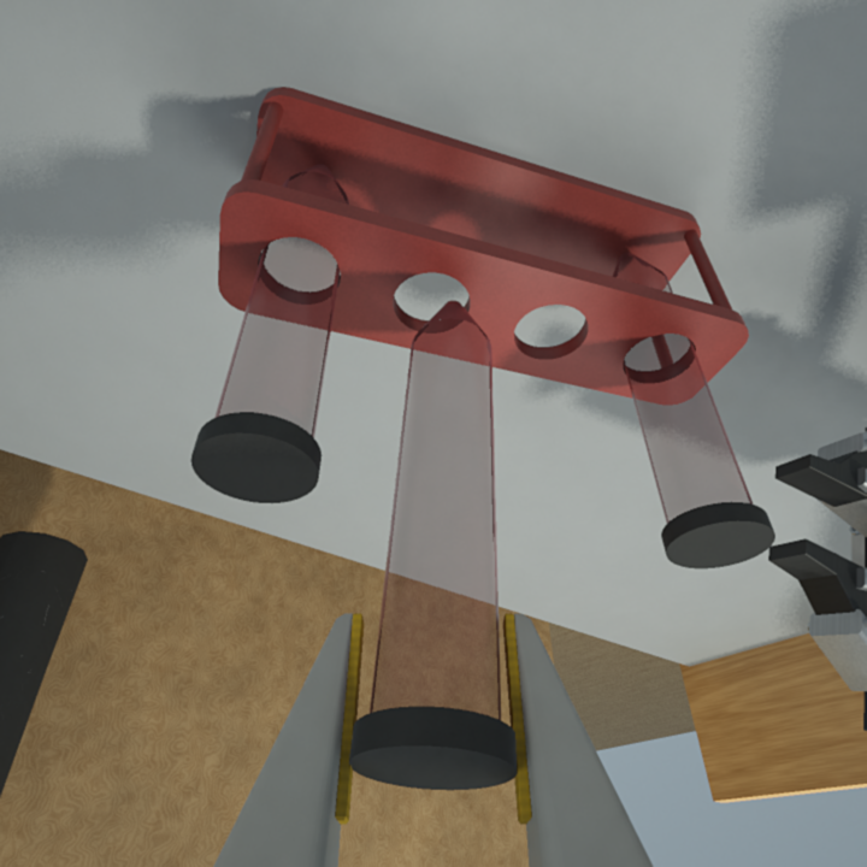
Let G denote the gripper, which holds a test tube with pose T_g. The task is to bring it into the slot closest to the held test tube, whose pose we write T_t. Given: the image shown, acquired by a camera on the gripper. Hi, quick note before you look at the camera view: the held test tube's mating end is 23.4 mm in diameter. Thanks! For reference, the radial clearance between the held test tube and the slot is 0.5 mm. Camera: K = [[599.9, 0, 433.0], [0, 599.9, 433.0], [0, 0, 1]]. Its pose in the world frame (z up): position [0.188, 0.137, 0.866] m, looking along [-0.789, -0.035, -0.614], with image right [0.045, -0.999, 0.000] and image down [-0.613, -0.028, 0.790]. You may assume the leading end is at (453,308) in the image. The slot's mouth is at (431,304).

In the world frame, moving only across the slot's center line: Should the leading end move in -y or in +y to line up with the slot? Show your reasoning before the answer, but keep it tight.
Move right ≈ -6.8 mm, along [0.07, -1.00, 0.00]
Move away from the camera ≈ 0.3 mm, along [-1.00, -0.07, 0.00]
y: -6.8 × -1.0 + 0.3 × -0.07 = 6.8 mm
So: +y

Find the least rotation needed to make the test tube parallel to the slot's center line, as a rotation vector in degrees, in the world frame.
[3, -4, 0]

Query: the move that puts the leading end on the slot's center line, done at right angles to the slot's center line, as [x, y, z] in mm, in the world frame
[-0.7, 6.7, 0.0]

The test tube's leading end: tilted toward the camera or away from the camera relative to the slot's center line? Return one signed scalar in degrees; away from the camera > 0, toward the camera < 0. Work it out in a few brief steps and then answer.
If it were straight, the test tube would be seen about 40° from end-on
It's seen about 36° from end-on
Its tail end leans 40 - 36 = 4° toward the camera, so its leading end points away from the camera
So: 4

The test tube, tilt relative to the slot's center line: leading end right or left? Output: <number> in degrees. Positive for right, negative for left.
3

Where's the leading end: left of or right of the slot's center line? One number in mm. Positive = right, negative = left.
6.8

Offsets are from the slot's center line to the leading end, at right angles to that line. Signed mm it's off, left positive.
-6.8 mm
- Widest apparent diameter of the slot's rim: 77 px
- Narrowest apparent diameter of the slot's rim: 60 px
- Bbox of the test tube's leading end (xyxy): [443, 300, 462, 315]
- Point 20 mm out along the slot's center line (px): (431,349)
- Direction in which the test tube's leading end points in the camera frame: [0.05, -0.74, 0.67]
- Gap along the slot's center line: 2.1 mm
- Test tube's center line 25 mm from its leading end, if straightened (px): (454,365)
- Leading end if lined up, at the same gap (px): (431,309)
